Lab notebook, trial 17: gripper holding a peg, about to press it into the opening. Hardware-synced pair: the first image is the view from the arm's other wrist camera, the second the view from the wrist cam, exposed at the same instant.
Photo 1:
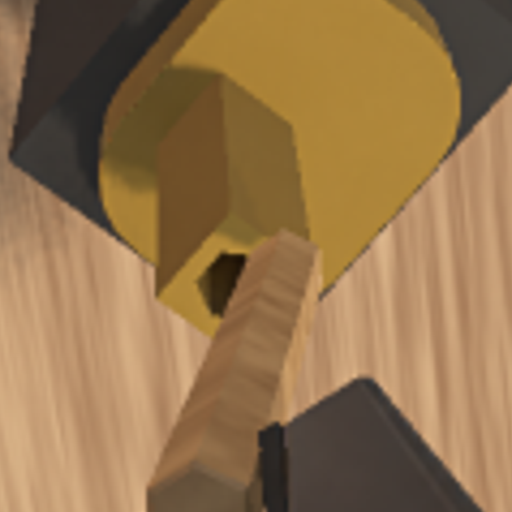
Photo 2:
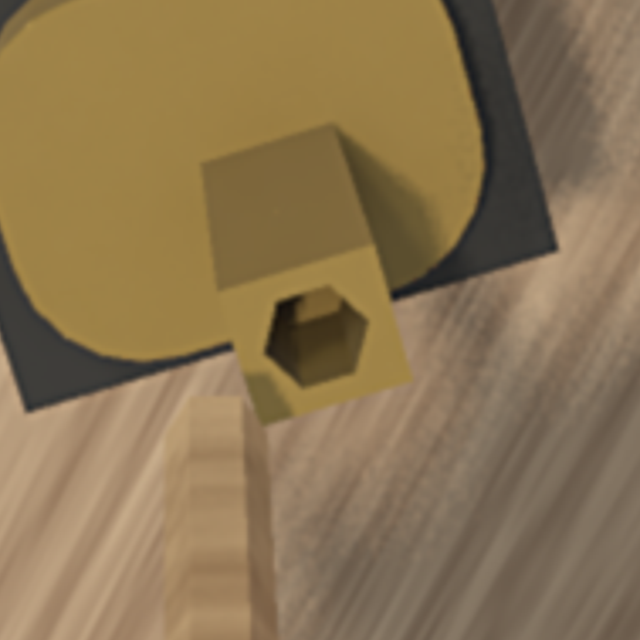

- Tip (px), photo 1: (287, 266)
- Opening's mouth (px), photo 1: (235, 286)
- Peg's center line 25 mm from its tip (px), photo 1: (266, 325)
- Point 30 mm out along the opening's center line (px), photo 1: (246, 427)
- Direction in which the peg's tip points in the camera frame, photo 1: [0.11, -0.16, 0.98]
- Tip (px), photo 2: (215, 432)
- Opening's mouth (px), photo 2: (316, 337)
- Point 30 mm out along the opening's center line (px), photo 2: (346, 465)
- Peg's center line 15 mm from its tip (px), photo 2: (218, 552)
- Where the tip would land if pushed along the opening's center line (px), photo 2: (210, 383)
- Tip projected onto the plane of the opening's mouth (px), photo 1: (281, 218)
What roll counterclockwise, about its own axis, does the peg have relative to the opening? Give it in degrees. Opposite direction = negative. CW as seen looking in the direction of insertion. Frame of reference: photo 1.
-16
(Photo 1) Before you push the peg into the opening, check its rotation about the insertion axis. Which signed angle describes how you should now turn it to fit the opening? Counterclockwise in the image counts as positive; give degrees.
+16°
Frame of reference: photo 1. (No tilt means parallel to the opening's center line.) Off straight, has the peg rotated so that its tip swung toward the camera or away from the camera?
Away from the camera
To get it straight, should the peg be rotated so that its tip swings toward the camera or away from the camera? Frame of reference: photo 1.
Toward the camera
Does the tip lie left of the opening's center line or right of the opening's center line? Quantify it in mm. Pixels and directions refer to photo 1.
5 mm right
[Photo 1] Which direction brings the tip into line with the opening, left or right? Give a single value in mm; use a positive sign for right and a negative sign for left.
-5
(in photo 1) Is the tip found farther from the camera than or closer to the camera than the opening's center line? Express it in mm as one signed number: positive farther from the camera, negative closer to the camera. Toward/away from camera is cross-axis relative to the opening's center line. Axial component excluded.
-7
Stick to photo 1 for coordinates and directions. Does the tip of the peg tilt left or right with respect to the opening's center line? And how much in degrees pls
6 degrees right
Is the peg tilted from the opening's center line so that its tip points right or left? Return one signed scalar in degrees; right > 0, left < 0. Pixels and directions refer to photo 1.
6
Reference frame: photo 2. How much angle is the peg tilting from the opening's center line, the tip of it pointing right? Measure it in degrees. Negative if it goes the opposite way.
3
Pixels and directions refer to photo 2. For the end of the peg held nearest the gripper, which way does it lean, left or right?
left
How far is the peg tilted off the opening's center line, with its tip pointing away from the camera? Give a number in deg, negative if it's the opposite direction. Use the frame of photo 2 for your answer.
-13
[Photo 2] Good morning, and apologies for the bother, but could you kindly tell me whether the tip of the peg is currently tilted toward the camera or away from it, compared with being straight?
Toward
